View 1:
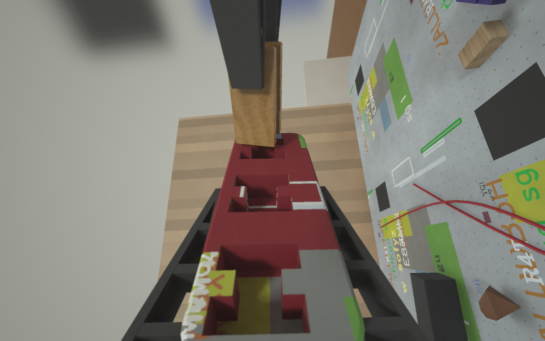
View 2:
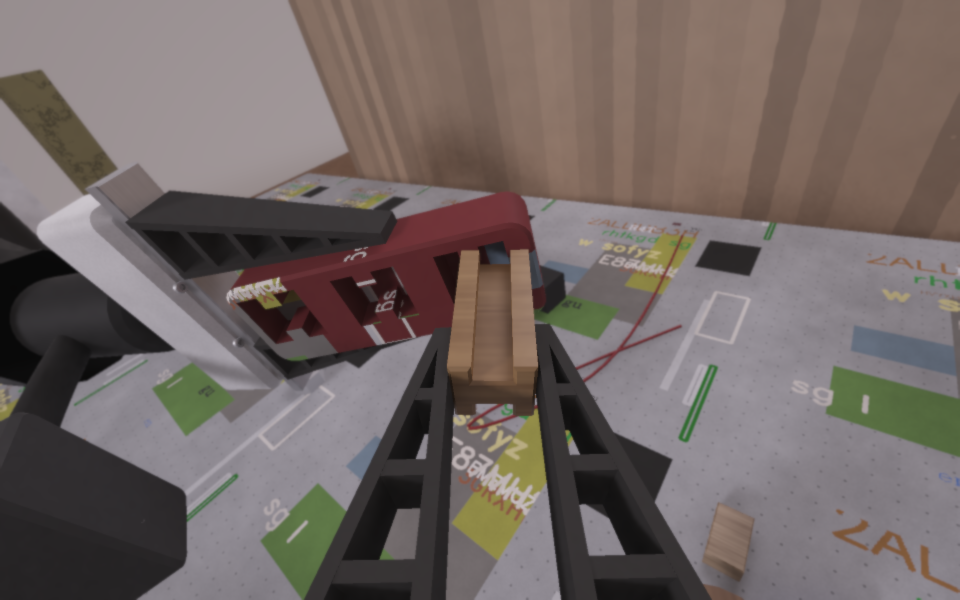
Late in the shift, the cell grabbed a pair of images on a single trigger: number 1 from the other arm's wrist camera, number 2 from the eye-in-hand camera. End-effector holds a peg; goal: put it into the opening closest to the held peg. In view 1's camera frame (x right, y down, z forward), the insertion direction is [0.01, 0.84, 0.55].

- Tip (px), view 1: [259, 137]
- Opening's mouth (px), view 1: [263, 147]
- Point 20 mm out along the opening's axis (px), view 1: [261, 110]
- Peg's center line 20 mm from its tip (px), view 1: [258, 100]
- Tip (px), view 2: [495, 274]
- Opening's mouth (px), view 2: [477, 276]
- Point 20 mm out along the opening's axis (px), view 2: [477, 319]
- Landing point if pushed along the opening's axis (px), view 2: [495, 268]
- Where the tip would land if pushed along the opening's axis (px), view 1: [260, 142]
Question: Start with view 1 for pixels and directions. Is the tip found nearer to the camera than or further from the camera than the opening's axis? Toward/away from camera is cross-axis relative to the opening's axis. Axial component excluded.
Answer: Further
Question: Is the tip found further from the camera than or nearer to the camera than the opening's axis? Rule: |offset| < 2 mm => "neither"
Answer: Further
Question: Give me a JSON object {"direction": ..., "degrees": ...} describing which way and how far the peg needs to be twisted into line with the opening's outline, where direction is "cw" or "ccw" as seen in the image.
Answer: {"direction": "ccw", "degrees": 13}
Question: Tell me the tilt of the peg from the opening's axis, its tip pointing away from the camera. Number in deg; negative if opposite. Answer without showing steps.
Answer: +3
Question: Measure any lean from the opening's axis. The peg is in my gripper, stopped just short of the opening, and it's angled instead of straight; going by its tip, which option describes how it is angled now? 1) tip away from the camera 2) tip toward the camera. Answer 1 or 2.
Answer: 1
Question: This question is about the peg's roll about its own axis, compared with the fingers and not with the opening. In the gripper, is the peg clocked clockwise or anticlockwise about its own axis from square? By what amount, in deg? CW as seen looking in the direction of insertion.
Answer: 0°
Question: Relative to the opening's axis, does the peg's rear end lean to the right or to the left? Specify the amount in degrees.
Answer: 0°
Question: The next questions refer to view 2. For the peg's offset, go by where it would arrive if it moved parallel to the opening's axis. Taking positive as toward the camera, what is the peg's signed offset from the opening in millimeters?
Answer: +3 mm
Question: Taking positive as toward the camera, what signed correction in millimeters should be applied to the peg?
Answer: -3 mm
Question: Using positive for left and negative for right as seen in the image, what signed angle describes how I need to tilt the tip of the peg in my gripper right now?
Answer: 3°
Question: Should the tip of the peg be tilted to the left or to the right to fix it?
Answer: The tip should be tilted to the left.
